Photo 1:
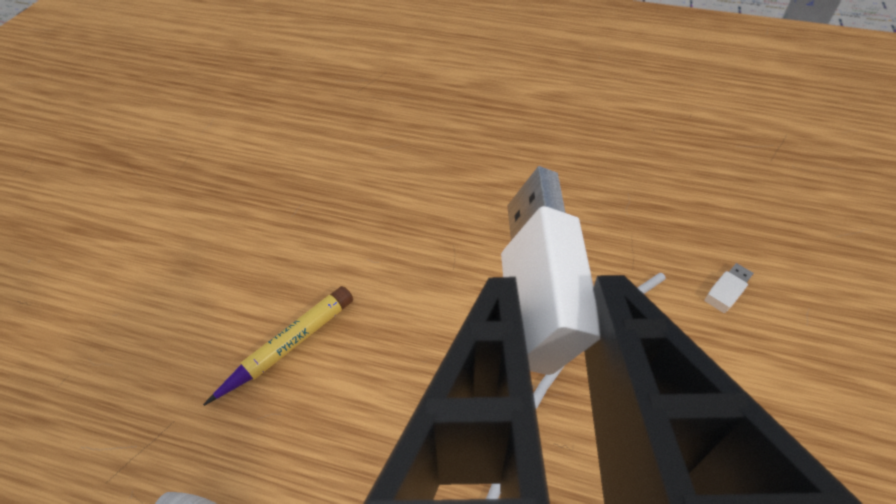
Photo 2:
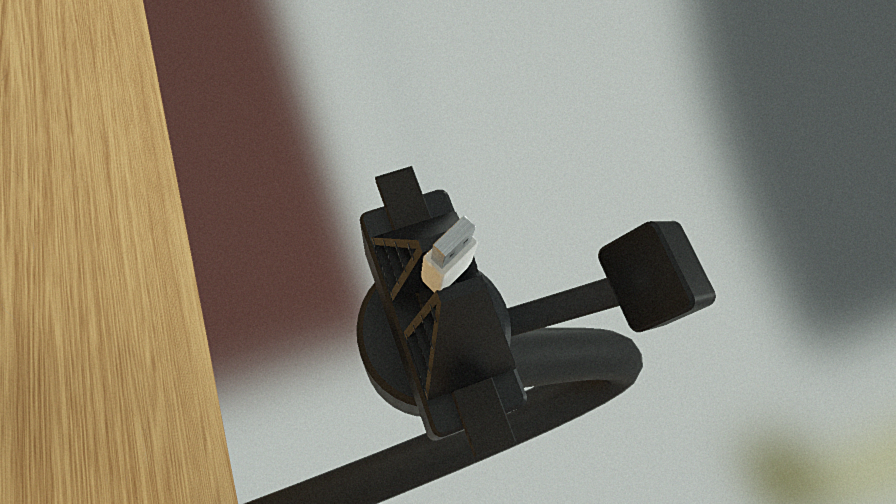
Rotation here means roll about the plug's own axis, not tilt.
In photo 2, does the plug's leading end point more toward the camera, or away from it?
Toward
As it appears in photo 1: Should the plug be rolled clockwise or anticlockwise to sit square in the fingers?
Anticlockwise
